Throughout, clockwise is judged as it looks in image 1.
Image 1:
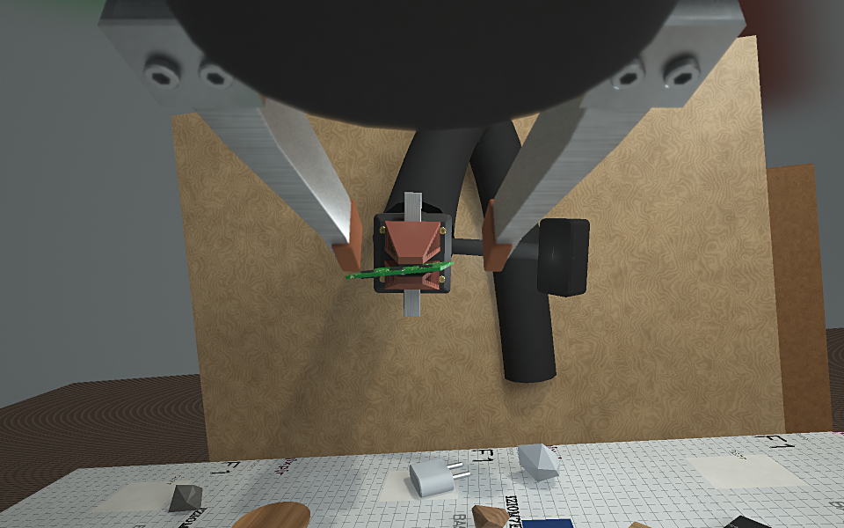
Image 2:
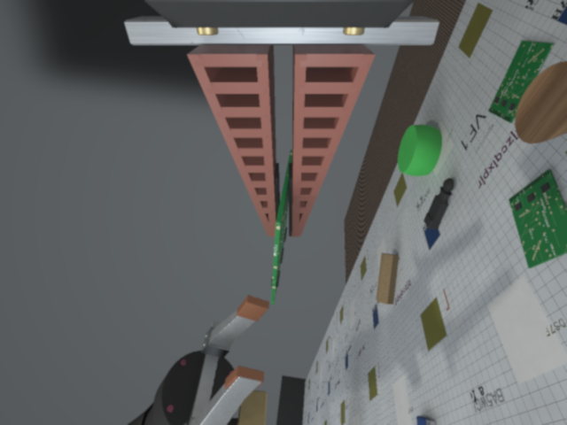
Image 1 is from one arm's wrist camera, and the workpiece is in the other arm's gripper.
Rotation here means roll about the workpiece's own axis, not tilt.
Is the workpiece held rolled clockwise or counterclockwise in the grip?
counterclockwise
